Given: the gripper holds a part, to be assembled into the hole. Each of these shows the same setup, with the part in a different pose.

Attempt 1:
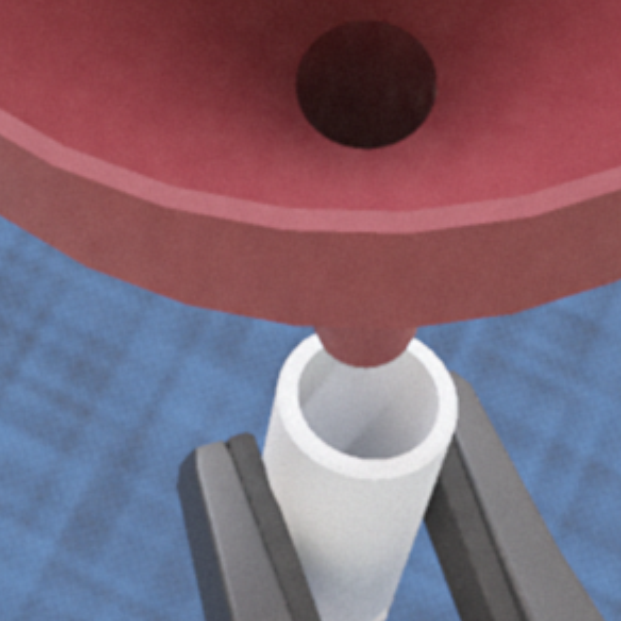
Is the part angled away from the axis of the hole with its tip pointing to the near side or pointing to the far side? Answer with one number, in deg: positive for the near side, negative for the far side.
-15
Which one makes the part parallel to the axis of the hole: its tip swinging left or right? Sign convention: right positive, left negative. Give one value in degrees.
-5
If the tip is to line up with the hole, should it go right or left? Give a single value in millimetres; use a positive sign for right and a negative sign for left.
2
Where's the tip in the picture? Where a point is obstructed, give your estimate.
(365, 318)
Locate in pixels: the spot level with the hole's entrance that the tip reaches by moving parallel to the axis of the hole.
(346, 387)
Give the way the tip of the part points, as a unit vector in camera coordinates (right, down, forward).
[0.03, 0.30, 0.95]
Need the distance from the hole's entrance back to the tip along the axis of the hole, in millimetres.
10 mm

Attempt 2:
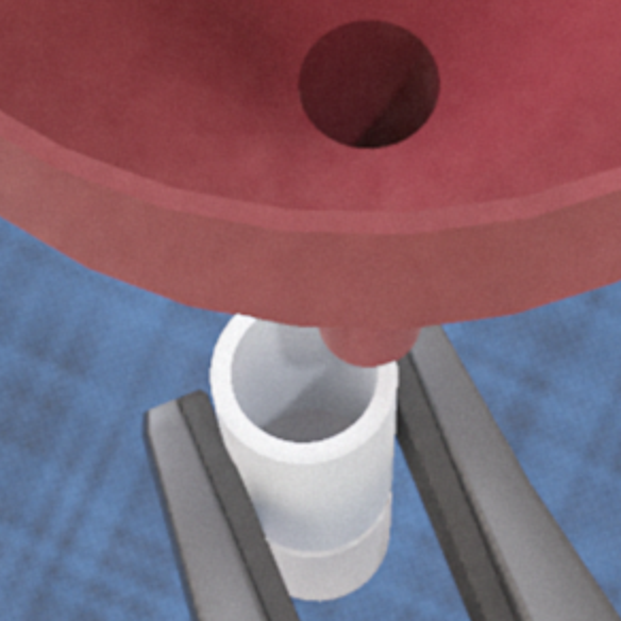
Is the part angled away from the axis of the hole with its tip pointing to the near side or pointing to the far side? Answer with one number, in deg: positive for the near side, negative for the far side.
0
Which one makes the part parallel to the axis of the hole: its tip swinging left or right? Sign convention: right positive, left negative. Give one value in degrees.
0
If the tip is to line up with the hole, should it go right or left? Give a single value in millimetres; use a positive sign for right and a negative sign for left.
-5
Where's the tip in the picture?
(369, 318)
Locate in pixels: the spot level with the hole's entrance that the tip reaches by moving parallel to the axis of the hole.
(369, 339)
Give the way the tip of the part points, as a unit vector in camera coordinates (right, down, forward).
[0.03, 0.30, 0.95]
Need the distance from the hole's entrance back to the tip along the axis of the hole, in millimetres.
5 mm

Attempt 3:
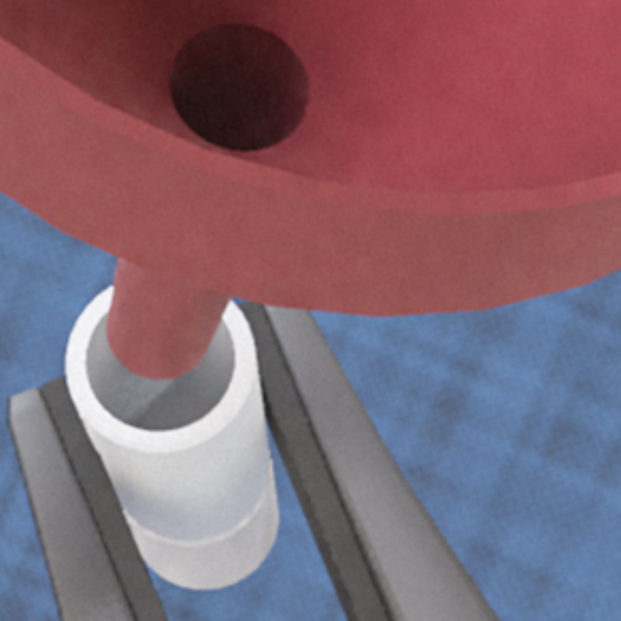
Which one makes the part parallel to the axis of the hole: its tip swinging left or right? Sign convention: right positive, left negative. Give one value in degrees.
12
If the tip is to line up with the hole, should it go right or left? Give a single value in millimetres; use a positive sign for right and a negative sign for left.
0
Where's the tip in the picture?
(158, 329)
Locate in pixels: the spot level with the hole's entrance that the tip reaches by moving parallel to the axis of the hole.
(161, 340)
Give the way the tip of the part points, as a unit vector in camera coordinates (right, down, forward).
[-0.18, 0.32, 0.93]
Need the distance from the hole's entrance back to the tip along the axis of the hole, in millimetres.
2 mm

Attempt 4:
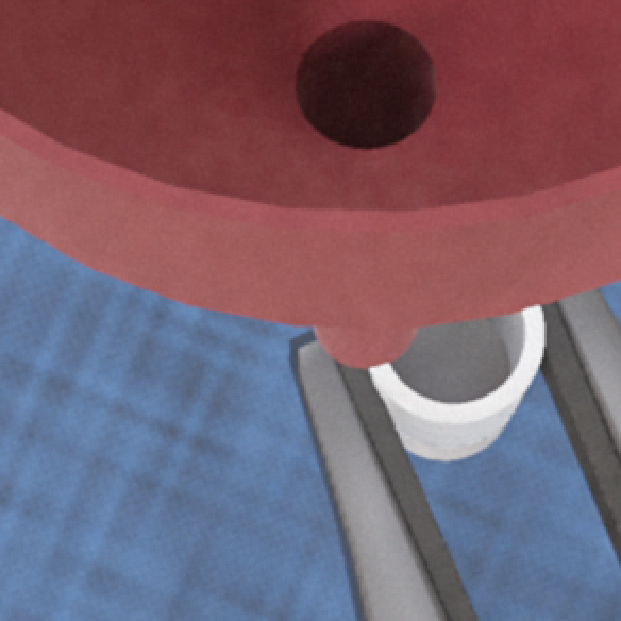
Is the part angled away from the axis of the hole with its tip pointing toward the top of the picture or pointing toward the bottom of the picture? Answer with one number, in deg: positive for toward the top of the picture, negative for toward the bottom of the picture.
-12
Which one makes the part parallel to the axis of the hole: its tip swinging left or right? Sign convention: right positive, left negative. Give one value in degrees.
1
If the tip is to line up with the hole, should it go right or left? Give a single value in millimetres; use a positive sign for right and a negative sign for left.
6
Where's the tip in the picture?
(365, 318)
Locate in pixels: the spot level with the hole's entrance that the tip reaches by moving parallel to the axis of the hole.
(368, 333)
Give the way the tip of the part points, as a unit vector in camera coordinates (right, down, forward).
[0.03, 0.30, 0.95]
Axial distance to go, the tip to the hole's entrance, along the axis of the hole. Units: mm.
Can't tell exactly when looking along the axis: about 0 to 18 mm. A look from the side would help.

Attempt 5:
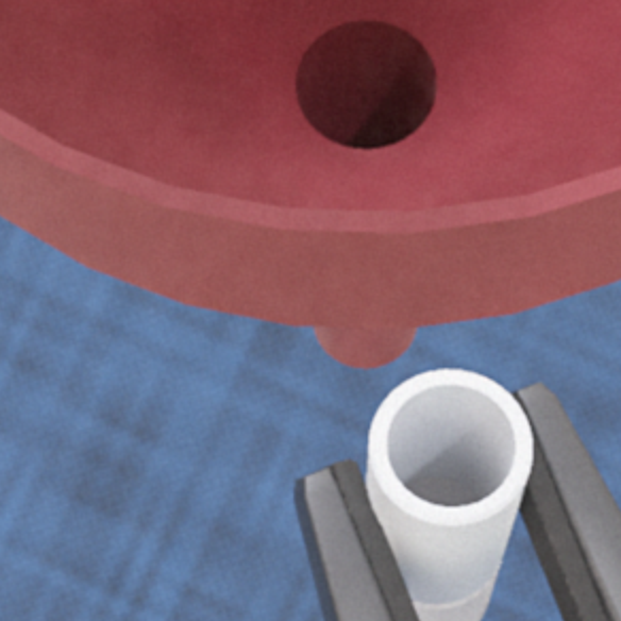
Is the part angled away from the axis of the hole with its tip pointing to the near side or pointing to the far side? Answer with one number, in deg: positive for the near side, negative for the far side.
-2
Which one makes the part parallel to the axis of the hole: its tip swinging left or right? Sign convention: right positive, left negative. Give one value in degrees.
-1
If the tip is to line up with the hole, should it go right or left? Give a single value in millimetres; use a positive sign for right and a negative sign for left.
8
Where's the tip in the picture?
(365, 318)
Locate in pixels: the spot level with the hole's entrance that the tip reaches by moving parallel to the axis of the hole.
(358, 440)
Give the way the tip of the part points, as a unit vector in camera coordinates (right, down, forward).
[0.03, 0.30, 0.95]
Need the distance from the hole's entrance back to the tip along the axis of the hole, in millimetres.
28 mm

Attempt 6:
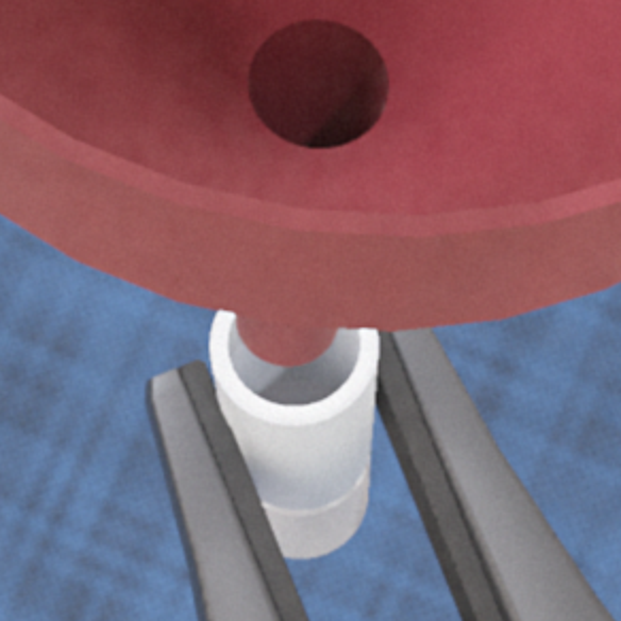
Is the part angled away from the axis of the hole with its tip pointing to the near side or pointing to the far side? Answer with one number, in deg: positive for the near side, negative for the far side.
0
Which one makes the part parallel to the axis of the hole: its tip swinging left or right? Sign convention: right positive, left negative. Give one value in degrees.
4
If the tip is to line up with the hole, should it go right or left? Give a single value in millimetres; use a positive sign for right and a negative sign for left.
0
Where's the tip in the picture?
(287, 316)
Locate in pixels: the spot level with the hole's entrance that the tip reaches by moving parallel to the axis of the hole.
(291, 403)
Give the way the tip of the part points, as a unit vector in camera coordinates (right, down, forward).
[-0.05, 0.30, 0.95]
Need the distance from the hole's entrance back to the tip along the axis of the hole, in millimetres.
21 mm

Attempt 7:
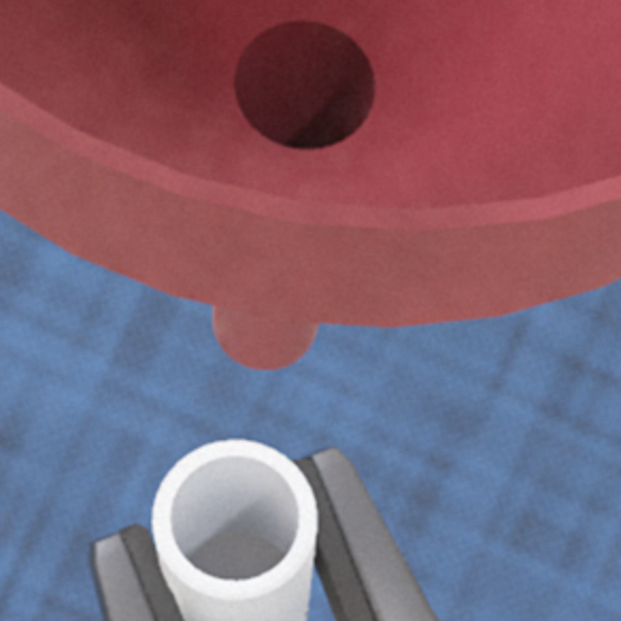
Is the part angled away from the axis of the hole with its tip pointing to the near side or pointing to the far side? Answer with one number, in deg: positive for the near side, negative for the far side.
0
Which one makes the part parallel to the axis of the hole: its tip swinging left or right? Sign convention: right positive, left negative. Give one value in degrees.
3
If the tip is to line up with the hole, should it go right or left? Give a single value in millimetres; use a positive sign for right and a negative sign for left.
-3
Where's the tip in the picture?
(265, 320)
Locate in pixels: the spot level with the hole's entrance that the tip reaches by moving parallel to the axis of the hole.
(264, 438)
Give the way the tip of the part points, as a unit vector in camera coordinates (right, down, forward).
[-0.07, 0.30, 0.95]
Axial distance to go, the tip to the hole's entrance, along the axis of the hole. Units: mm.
Can't tell exactly when looking along the axis: about 19 to 39 mm. A look from the side would help.

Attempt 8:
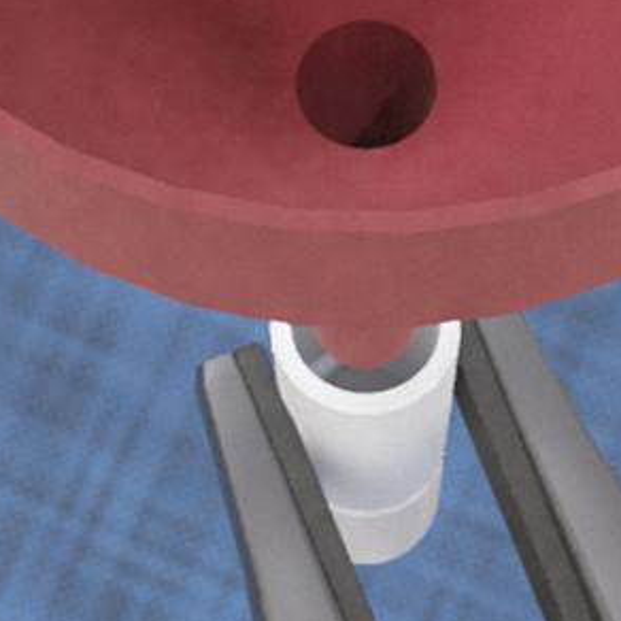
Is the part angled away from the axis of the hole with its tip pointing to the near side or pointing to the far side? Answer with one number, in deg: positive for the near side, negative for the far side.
0
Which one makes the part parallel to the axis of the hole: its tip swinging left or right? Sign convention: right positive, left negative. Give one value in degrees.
0
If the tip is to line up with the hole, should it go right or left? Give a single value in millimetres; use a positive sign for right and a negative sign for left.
0
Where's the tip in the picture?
(365, 318)
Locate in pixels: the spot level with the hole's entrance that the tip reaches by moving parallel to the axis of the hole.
(365, 321)
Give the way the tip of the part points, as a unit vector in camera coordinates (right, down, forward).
[0.03, 0.30, 0.95]
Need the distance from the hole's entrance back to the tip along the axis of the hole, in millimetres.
1 mm
